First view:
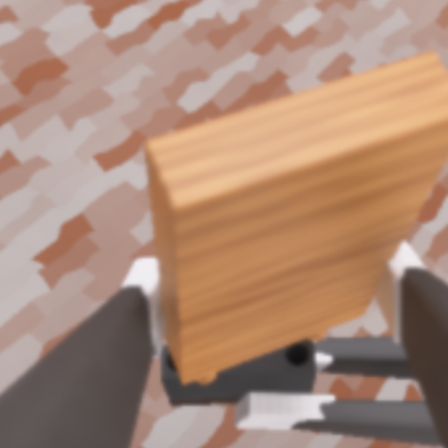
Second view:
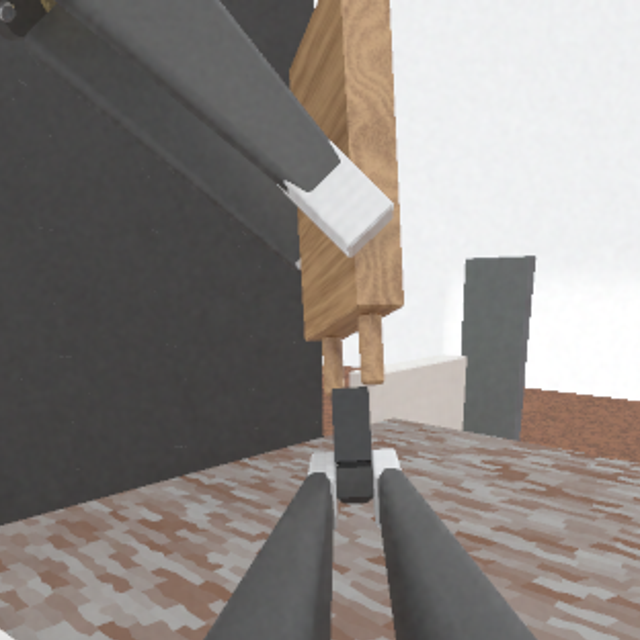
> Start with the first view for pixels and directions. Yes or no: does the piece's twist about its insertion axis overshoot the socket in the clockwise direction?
No
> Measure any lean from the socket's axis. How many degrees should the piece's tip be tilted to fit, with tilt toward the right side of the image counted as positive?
4°
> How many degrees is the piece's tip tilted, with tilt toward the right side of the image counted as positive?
-4°
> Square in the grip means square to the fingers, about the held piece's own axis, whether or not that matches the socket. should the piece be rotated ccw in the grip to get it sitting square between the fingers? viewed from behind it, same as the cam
no
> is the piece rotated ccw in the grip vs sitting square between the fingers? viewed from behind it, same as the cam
yes
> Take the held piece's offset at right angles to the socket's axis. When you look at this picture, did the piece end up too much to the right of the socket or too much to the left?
right
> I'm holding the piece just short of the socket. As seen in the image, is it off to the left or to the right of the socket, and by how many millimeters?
To the right, 5 mm
